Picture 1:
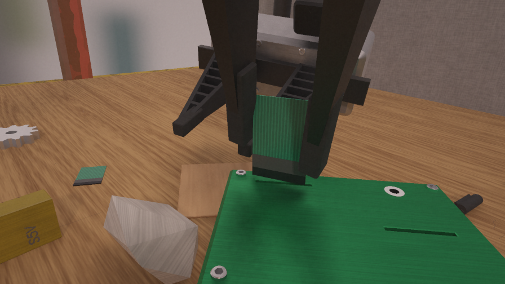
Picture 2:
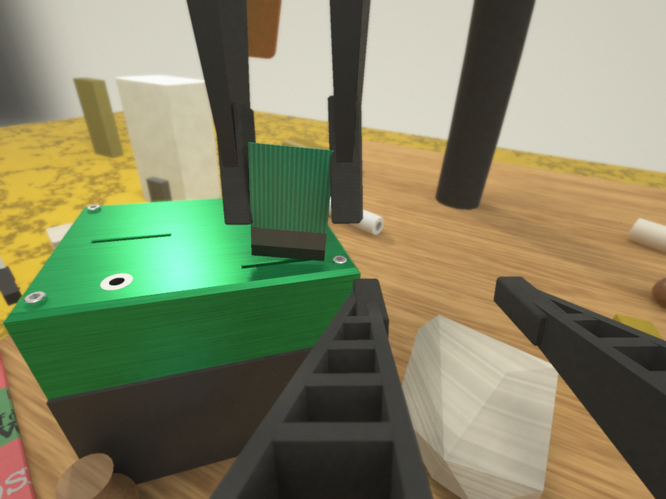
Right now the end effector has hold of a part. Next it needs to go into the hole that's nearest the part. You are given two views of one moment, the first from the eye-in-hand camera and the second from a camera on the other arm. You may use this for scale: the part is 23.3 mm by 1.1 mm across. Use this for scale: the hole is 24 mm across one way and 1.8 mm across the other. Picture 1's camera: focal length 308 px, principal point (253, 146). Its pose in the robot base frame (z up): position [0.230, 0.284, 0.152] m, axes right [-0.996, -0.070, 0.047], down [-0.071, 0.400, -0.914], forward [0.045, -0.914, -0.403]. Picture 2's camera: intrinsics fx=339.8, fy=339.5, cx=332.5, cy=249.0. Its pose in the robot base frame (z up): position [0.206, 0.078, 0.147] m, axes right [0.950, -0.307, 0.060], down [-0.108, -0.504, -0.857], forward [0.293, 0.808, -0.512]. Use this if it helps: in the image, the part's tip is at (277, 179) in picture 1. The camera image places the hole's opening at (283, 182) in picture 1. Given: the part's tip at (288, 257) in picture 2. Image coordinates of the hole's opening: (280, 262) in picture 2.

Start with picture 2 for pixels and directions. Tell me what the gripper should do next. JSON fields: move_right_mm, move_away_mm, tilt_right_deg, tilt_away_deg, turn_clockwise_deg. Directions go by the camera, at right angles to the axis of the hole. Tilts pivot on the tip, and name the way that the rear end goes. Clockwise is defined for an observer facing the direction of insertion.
{"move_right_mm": -2.5, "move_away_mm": -0.4, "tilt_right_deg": -2, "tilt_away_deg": 0, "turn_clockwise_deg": -18}
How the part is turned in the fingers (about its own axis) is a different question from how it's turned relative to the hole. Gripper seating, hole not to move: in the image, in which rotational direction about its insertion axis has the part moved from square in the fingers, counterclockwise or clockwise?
Counterclockwise
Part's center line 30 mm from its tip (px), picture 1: (281, 111)
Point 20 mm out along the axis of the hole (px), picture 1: (287, 139)
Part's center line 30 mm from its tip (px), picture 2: (291, 165)
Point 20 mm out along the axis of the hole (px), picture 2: (279, 204)
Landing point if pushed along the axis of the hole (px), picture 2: (288, 261)
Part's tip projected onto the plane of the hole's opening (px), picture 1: (277, 182)
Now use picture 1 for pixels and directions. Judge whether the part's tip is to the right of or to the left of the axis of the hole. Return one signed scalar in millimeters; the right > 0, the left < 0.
-3
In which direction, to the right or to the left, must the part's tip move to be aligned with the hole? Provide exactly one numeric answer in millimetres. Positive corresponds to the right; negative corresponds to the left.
3
